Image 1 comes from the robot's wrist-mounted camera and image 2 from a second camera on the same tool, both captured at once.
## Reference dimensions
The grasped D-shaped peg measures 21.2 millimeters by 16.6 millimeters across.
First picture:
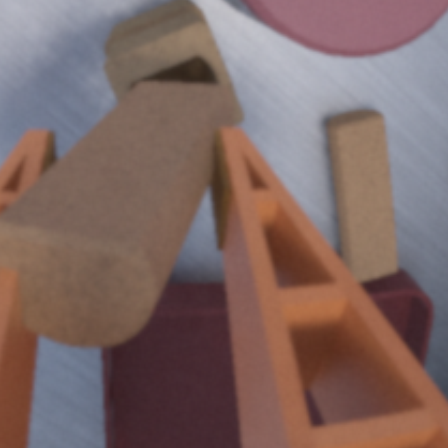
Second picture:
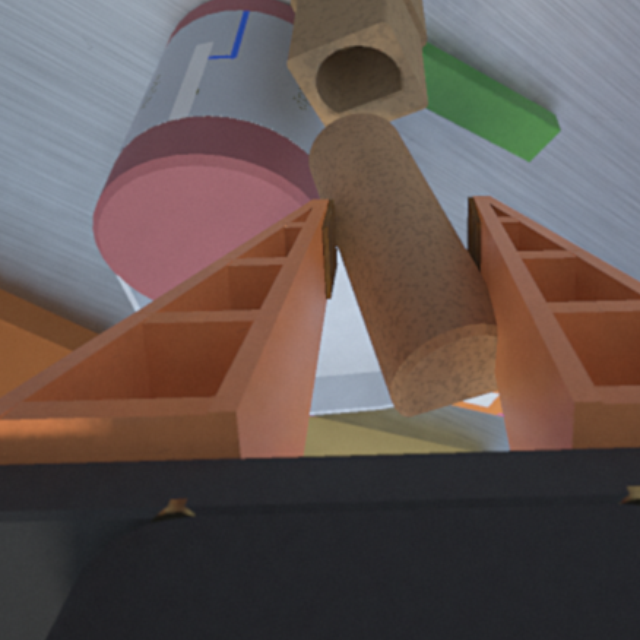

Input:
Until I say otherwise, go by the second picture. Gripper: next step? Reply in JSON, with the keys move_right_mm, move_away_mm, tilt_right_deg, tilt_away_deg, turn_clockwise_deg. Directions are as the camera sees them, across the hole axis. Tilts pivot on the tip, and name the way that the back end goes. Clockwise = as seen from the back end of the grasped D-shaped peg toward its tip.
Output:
{"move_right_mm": 0.7, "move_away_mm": -1.7, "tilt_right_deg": -15, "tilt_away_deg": 6, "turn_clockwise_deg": -22}
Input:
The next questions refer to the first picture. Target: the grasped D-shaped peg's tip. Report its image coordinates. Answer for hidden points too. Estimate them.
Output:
(183, 110)
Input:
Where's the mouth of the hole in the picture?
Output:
(174, 93)
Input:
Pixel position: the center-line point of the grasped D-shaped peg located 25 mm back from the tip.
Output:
(152, 156)
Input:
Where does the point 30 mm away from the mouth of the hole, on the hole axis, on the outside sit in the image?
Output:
(181, 124)
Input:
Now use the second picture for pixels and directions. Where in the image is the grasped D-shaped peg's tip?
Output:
(354, 152)
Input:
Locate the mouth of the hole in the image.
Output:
(359, 84)
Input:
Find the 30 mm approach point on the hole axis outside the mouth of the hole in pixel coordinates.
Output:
(357, 162)
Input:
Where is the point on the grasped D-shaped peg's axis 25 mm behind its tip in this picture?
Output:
(386, 220)
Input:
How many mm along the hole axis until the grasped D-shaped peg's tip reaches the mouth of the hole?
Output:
24.5 mm
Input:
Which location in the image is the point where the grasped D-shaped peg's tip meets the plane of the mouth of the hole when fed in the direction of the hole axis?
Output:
(356, 90)
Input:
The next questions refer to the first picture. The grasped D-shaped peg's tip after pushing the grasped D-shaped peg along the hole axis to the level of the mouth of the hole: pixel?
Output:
(177, 86)
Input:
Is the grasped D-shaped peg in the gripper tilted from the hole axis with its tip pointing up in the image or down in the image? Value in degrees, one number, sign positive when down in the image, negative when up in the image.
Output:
-5
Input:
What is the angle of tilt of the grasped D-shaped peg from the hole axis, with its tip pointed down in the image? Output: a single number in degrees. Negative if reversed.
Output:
-5
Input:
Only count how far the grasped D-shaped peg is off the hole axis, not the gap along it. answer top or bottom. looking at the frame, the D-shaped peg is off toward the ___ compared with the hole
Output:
top
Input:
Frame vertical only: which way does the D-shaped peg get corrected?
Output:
Toward the bottom
